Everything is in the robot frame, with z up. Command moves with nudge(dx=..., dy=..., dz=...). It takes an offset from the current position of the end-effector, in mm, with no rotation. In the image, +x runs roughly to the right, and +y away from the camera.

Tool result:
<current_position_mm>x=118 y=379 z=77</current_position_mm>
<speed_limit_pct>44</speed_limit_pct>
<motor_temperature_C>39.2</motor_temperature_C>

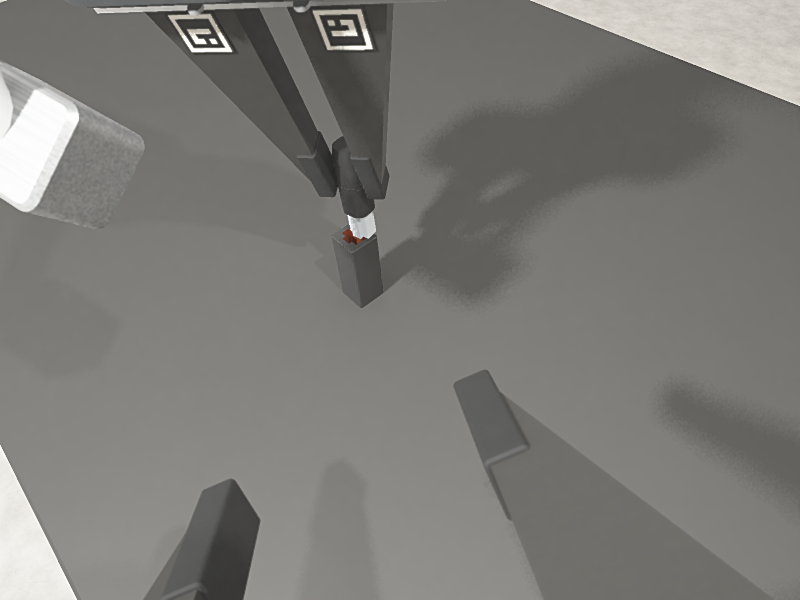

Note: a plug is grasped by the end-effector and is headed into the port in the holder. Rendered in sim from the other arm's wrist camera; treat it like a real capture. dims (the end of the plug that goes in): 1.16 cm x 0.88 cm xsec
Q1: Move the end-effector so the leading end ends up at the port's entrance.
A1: nudge(dx=-5, dy=-2, dz=-1)
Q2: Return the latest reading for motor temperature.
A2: 39.2 C
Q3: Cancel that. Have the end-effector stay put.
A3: nudge(dx=0, dy=0, dz=0)
